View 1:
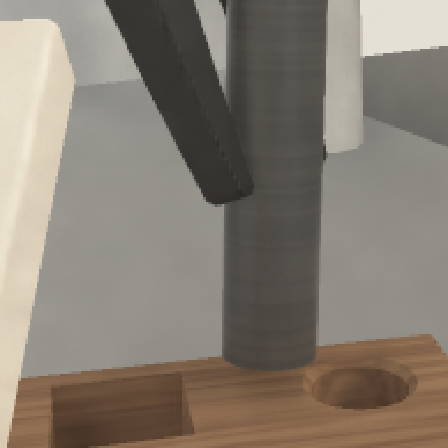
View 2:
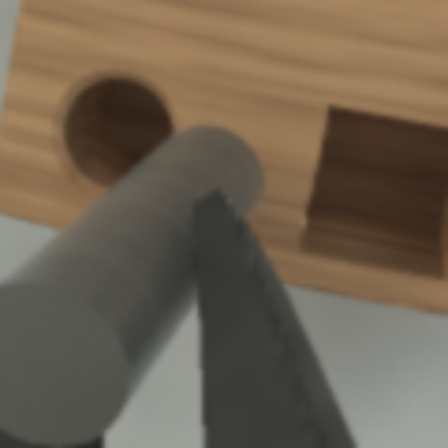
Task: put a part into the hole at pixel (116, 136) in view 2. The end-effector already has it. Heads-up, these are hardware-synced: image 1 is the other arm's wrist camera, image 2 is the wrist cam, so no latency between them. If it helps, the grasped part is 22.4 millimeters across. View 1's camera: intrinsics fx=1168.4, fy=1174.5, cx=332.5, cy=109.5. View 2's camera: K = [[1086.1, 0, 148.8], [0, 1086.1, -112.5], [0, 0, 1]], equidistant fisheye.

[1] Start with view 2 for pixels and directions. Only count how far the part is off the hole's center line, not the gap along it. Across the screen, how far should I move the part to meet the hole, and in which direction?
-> 20 mm to the left
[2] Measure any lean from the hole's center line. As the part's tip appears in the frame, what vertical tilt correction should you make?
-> Tip tilted down
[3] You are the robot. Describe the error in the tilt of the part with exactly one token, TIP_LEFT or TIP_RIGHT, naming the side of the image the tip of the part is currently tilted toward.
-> TIP_RIGHT
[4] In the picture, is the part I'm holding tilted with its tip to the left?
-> No
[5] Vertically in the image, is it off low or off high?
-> Low
